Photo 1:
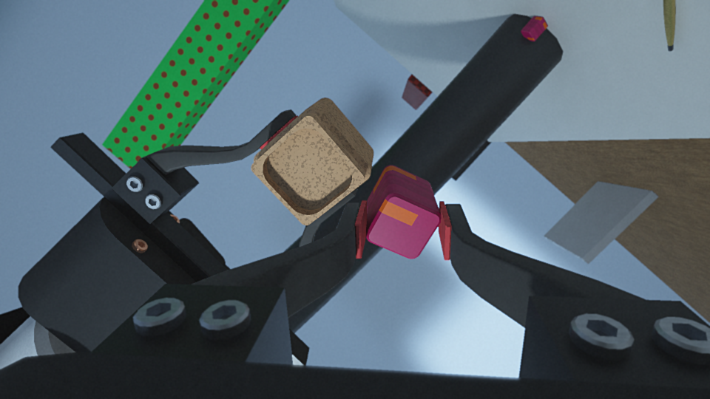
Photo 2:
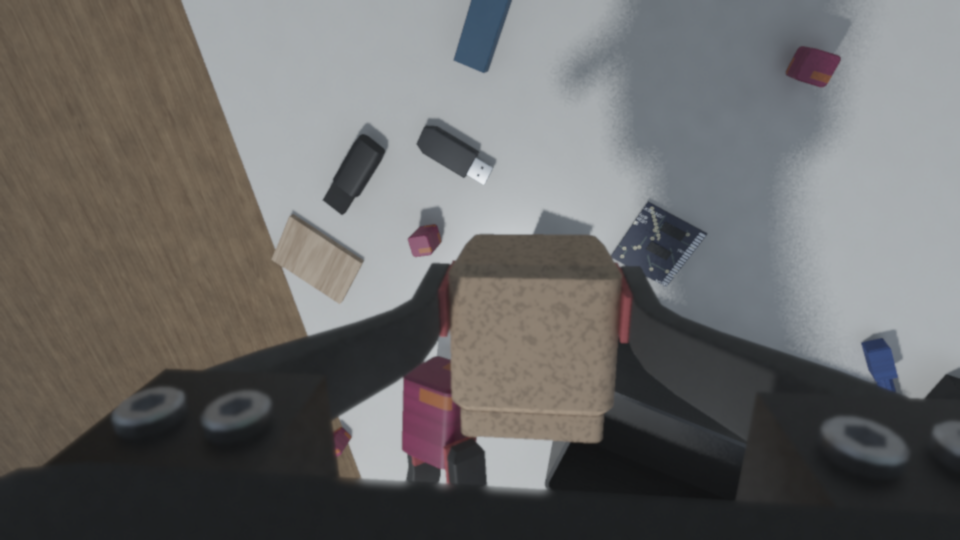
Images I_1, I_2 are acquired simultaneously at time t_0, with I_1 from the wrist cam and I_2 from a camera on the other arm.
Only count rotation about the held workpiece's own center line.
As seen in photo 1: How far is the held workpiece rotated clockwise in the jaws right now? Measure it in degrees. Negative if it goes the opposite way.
28
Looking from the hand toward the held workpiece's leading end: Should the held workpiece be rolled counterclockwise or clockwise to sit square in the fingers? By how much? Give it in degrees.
28° counterclockwise
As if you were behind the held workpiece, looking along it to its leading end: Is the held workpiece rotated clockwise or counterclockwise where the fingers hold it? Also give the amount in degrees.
28° clockwise
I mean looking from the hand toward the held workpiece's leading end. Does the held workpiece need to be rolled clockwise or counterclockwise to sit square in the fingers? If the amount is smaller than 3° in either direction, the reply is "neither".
Counterclockwise
